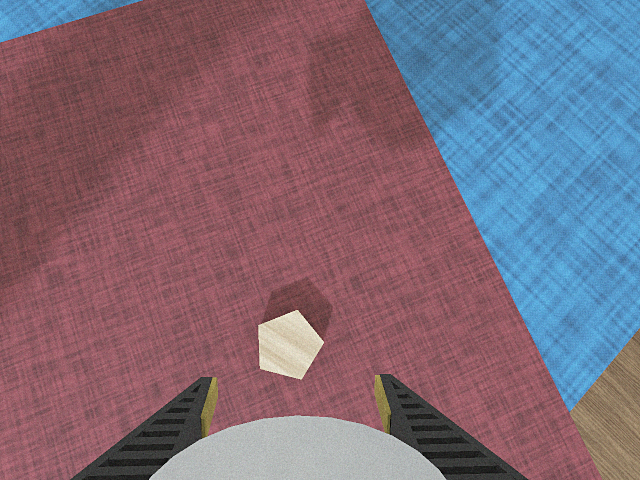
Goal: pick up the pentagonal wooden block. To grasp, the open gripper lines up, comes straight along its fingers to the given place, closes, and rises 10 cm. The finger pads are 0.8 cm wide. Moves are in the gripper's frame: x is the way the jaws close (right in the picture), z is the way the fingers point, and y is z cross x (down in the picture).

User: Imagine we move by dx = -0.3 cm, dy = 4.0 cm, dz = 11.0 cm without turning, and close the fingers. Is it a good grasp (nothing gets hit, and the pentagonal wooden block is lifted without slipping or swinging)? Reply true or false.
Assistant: true

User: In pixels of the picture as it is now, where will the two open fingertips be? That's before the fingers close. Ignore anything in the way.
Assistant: (244, 340) and (337, 339)

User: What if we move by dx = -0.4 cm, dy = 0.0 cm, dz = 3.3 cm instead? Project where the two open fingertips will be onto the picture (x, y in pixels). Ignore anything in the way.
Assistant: (219, 341) and (352, 340)

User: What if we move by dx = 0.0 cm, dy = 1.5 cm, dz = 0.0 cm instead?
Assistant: (219, 422) and (372, 419)
